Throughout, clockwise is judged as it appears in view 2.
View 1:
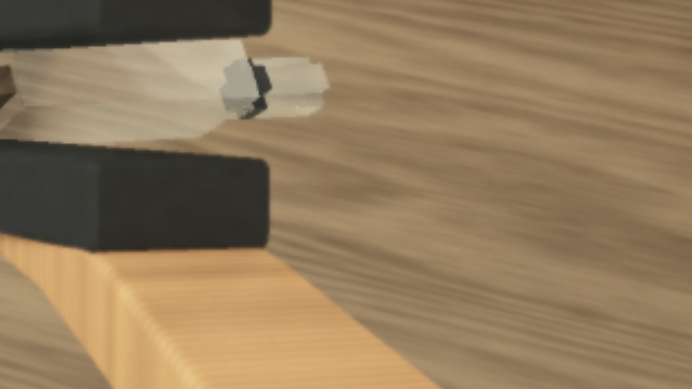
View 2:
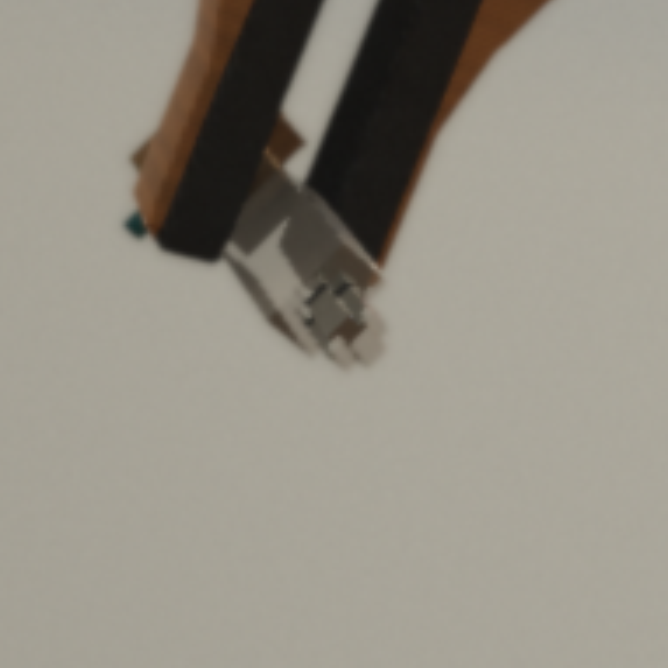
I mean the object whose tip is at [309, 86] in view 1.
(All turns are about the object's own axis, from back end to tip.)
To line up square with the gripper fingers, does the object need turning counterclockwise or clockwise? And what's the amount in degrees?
Counterclockwise, 24.6°

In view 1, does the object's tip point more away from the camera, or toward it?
Away

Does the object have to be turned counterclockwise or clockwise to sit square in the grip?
Counterclockwise
